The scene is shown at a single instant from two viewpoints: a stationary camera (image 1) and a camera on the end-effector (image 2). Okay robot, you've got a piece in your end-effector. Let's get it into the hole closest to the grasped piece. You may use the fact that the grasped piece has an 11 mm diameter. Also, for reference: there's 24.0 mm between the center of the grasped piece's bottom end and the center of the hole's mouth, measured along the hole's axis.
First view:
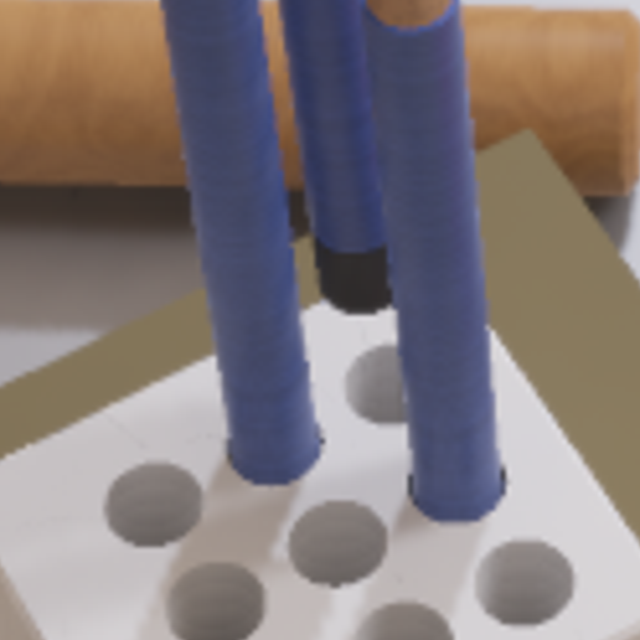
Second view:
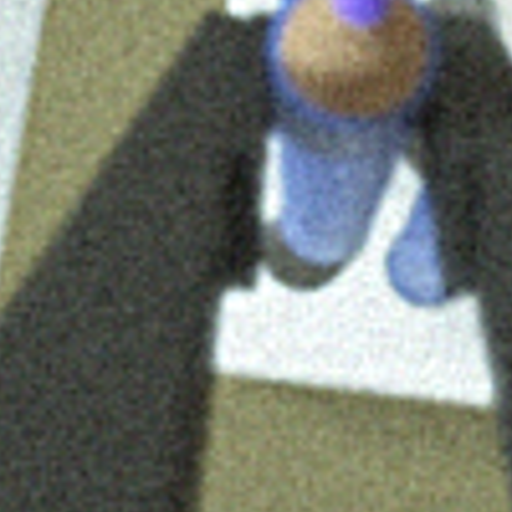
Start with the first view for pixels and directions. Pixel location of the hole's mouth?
x=392, y=384
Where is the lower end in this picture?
x=364, y=283
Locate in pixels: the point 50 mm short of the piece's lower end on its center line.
x=329, y=26
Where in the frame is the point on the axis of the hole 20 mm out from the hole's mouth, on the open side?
x=382, y=292
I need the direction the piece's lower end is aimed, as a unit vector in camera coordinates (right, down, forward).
[0.04, 0.70, 0.71]
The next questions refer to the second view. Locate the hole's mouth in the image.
x=305, y=248
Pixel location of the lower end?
x=325, y=227
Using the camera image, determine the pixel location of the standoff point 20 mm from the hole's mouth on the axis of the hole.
x=306, y=231
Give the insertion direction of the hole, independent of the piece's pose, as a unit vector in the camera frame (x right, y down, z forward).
[-0.13, 0.20, 0.97]
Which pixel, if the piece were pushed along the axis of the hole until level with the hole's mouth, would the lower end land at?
x=323, y=248
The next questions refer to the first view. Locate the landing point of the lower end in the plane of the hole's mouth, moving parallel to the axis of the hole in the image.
x=377, y=394
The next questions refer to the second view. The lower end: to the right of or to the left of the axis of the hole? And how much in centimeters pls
right, 0.2 cm
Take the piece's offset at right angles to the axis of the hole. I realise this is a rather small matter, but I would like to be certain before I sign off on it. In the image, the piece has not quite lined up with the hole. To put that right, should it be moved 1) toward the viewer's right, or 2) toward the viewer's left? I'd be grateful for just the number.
2
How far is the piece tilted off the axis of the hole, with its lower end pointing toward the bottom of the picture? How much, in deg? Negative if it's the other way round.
-1
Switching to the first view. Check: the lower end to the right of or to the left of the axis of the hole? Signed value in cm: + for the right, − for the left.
-0.2
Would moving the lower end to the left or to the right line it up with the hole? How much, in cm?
right, 0.2 cm
